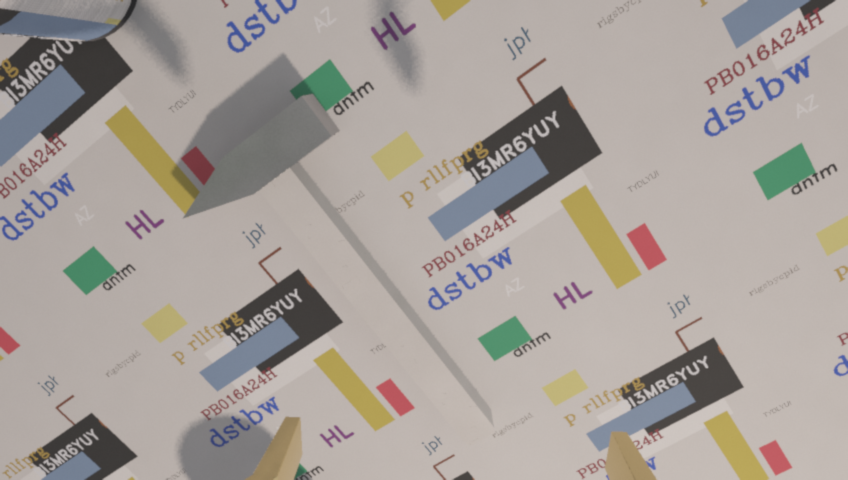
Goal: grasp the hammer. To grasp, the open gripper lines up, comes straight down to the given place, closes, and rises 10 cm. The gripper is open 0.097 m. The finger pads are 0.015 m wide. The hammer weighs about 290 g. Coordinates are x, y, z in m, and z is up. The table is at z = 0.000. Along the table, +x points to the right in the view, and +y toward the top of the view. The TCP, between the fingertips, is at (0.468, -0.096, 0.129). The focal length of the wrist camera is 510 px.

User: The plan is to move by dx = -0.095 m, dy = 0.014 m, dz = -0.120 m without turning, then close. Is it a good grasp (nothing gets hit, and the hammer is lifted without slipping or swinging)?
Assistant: No.

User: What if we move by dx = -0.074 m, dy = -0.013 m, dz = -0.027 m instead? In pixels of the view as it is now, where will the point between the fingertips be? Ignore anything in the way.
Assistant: (254, 420)

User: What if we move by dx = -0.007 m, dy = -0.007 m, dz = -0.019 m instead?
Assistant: (433, 421)
